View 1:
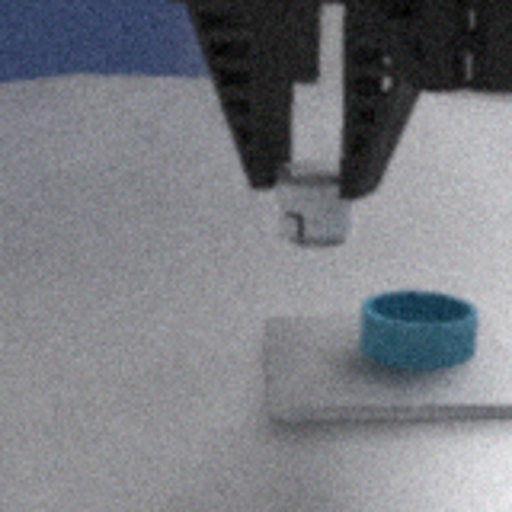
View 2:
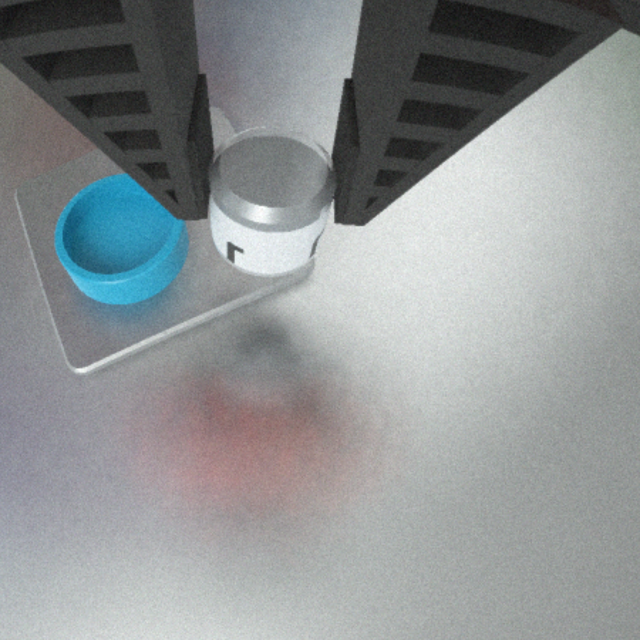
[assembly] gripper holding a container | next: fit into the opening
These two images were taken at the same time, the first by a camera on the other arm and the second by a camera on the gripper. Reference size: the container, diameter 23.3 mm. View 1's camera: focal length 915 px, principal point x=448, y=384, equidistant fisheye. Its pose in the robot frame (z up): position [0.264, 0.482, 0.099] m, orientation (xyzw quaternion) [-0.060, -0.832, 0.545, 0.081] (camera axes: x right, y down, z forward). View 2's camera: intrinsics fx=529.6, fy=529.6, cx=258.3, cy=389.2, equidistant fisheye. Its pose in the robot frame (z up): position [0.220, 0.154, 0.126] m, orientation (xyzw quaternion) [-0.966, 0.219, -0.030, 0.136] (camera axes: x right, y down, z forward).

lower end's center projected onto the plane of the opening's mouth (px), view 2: x=265, y=262
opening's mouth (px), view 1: x=420, y=307
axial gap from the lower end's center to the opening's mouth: 12 mm
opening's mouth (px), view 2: x=116, y=224
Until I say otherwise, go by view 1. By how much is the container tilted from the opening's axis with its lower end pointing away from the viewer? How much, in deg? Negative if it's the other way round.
-1
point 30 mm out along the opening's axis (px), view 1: x=426, y=204
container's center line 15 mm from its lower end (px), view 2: x=271, y=192
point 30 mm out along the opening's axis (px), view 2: x=84, y=146
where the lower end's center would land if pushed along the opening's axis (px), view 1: x=315, y=279
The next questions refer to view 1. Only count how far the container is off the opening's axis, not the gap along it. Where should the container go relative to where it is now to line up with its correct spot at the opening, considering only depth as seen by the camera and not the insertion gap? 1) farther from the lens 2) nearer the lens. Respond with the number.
2
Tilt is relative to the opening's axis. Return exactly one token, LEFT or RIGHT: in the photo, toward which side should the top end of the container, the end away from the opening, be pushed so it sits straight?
RIGHT
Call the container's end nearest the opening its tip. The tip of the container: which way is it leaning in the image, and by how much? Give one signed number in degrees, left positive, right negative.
-3°
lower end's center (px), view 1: x=316, y=240
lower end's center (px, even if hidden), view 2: x=266, y=234
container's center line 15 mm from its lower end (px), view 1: x=315, y=192
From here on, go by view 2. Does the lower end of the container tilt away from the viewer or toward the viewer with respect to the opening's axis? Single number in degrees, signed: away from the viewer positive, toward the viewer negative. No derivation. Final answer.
+1
